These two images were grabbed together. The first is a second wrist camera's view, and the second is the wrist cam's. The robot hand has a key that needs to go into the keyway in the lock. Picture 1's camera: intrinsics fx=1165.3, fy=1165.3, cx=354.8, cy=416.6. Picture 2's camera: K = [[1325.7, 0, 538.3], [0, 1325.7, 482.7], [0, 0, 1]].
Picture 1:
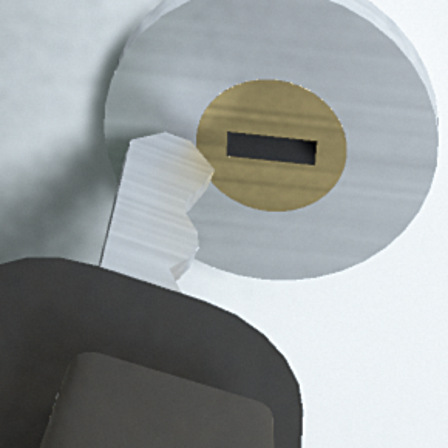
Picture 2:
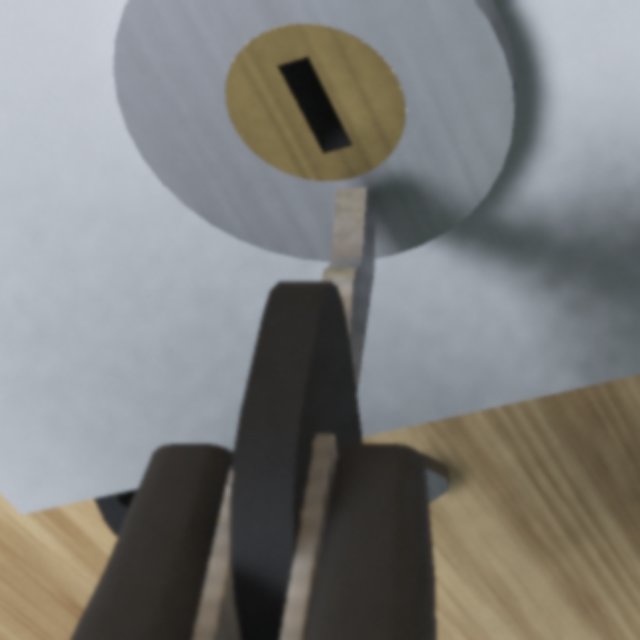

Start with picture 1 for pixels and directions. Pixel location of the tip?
(174, 146)
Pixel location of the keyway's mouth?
(271, 148)
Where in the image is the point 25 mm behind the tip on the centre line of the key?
(138, 331)
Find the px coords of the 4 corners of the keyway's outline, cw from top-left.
(227, 130), (317, 140), (315, 165), (226, 156)
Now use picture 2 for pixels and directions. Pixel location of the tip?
(359, 206)
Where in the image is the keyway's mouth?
(316, 106)
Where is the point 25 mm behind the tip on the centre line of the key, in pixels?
(325, 417)
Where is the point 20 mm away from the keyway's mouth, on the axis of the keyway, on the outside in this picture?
(280, 272)
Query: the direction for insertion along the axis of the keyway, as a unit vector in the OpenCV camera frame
[0.01, -0.75, 0.66]
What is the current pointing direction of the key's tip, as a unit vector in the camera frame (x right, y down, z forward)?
[0.00, -0.72, 0.69]
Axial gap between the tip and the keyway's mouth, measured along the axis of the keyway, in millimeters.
1 mm
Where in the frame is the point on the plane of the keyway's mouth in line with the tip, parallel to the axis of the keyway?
(361, 195)
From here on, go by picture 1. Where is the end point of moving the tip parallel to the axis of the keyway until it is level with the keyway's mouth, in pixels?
(176, 138)
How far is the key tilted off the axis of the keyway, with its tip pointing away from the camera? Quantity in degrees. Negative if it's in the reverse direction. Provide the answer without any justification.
-0.8
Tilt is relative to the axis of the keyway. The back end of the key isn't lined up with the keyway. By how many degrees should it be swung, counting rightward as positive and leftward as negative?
-2.3°
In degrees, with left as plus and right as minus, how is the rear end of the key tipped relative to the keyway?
-2.3°
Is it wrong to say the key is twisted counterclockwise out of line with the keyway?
Yes
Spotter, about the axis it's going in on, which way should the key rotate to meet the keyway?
Counterclockwise
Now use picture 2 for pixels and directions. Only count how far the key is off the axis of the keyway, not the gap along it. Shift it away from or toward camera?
Toward
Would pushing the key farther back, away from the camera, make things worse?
Yes
